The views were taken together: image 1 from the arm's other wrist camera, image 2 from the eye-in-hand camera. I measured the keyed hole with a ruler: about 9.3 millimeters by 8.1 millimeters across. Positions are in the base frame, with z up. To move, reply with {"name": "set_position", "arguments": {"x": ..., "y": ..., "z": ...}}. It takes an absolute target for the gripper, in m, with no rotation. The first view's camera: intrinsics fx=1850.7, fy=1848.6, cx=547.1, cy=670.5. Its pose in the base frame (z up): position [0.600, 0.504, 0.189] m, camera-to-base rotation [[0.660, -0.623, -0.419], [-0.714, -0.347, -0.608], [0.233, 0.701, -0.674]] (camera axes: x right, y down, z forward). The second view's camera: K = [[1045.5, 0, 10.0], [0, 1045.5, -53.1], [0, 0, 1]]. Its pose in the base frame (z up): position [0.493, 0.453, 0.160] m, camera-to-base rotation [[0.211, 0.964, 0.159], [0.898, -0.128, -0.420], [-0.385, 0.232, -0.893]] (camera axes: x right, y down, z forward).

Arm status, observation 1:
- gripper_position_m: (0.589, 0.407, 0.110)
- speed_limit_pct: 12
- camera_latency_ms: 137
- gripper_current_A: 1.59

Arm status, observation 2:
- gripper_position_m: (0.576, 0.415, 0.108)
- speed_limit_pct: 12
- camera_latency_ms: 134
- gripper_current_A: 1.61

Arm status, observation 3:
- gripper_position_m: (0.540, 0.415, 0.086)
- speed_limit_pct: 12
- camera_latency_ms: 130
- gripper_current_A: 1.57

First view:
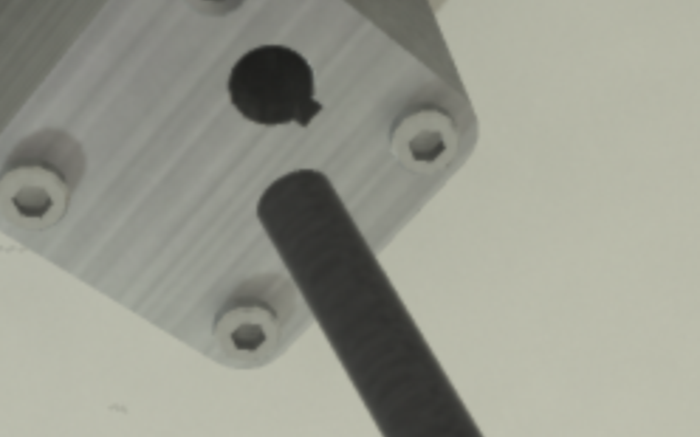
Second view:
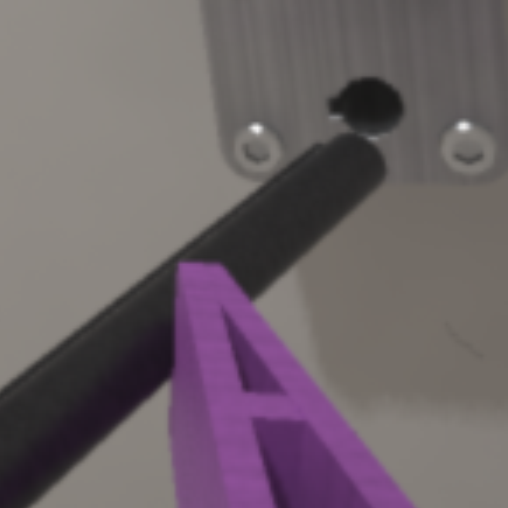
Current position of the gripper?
(0.540, 0.415, 0.086)
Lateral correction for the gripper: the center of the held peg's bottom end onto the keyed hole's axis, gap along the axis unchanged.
{"name": "set_position", "arguments": {"x": 0.541, "y": 0.415, "z": 0.086}}
